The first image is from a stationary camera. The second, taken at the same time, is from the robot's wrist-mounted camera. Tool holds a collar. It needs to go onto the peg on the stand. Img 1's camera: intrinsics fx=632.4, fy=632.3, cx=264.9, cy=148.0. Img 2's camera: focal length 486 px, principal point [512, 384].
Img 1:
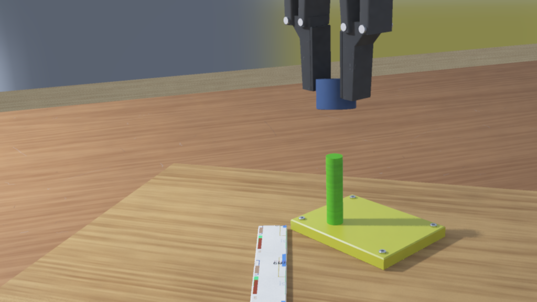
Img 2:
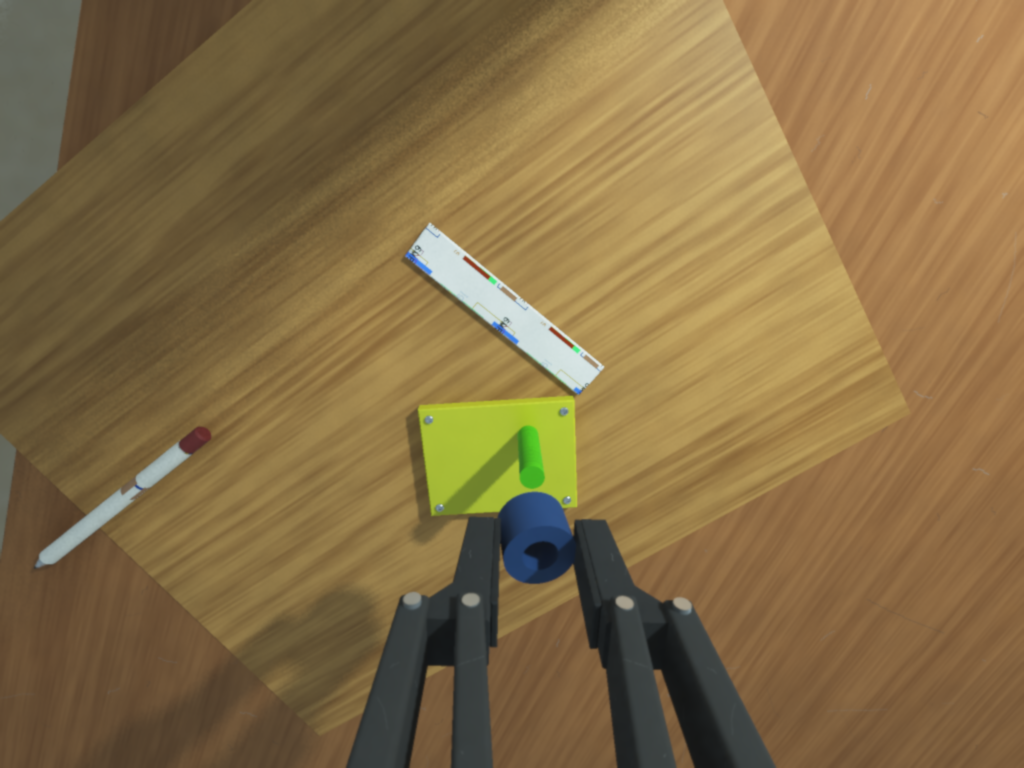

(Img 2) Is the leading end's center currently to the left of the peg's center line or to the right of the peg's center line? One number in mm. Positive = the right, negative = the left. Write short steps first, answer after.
Leading end at [530, 519], peg at [532, 477]
Gap along the axis ≈ 32.2 mm
Pushed straight on, it lands at [527, 477]
Its miss has a component of 4.9 px to the left
Scale that way ≈ 2.32 px/mm
Offset = 4.9 / 2.32 = 2.1 mm
Answer: -2.1

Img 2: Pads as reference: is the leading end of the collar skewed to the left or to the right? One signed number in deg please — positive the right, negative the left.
-8

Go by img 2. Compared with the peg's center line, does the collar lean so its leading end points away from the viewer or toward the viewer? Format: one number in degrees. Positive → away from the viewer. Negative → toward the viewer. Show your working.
If it were straight, the collar would be seen about 32° from end-on
It's seen about 41° from end-on
Its back end leans 41 - 32 = 9° away from the viewer, so its leading end points toward the viewer
Answer: -9

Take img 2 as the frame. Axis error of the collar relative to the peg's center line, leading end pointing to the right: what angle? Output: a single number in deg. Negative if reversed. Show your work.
Leading end at [530, 519]
10 mm back along its center line: [535, 537]
If it were straight, that would be at [531, 535]
The difference has a component of 3.6 px to the right
At about 2.86 px/mm, that's 3.6 / 2.86 = 1.3 mm
Its back end leans asin(1.3 / 10) = 7° that way, so its leading end points to the left
Answer: -7

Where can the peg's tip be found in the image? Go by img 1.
[334, 156]

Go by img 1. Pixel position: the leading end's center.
[336, 108]

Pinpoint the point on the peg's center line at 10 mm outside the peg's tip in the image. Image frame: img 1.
[334, 141]

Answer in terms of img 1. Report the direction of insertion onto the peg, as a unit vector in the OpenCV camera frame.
[0.04, 0.95, 0.31]

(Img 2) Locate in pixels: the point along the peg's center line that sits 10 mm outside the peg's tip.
[533, 489]

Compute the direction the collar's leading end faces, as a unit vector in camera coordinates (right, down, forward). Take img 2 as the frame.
[-0.14, -0.40, 0.90]

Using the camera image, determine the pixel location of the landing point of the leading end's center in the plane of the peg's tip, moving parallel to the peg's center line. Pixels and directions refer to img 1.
[336, 156]

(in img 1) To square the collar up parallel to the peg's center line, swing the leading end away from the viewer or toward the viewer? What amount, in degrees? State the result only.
Away, 11°

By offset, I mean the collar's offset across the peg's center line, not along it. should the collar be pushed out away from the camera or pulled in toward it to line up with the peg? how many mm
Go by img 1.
pushed out away from the camera, 1.5 mm

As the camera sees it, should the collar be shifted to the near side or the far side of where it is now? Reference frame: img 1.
the far side
